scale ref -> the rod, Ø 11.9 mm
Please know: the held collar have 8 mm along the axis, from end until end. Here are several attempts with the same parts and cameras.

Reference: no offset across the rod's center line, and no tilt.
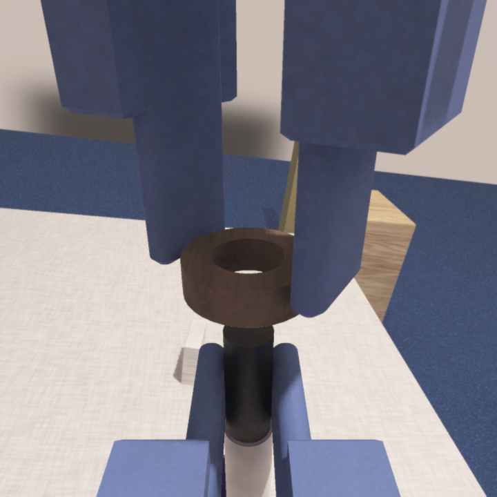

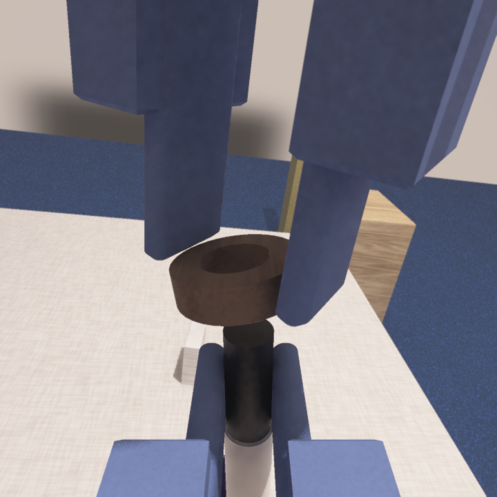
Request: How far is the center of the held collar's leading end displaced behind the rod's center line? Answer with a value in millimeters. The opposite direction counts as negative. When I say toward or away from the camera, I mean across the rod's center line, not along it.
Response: 1

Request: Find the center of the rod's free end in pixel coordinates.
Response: (248, 330)

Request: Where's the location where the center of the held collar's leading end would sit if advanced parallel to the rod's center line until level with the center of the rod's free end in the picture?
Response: (240, 327)

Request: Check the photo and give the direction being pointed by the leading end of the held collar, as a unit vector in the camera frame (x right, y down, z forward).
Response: [0.13, 0.92, 0.37]

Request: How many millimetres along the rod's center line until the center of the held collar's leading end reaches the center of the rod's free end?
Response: 10 mm
